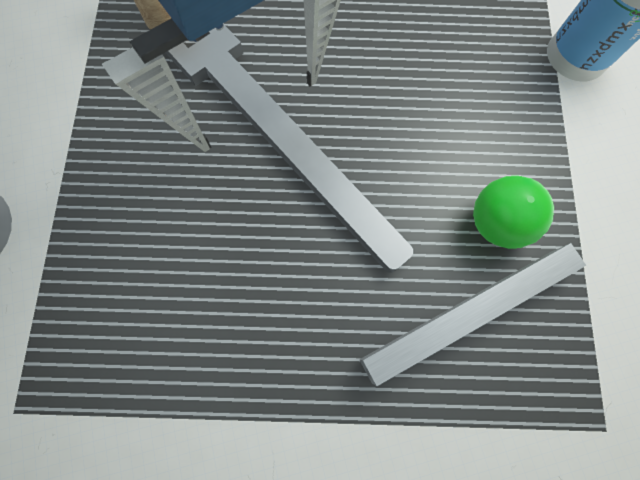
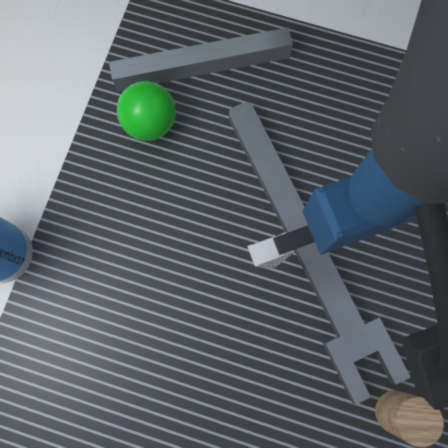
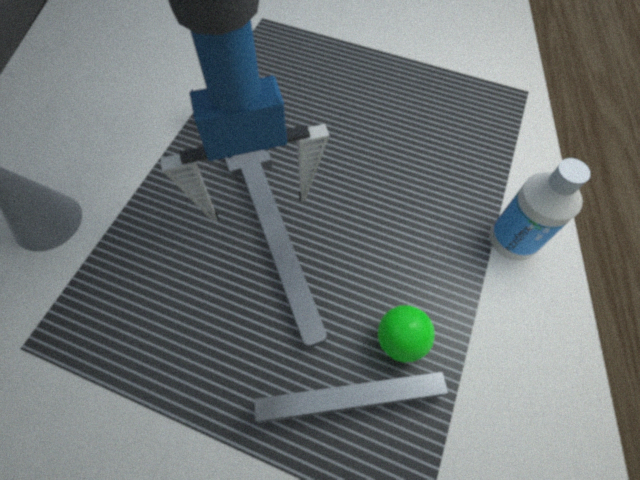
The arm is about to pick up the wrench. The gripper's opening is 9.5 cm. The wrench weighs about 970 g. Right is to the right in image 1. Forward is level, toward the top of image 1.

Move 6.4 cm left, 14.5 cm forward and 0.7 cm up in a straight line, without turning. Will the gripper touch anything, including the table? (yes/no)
yes
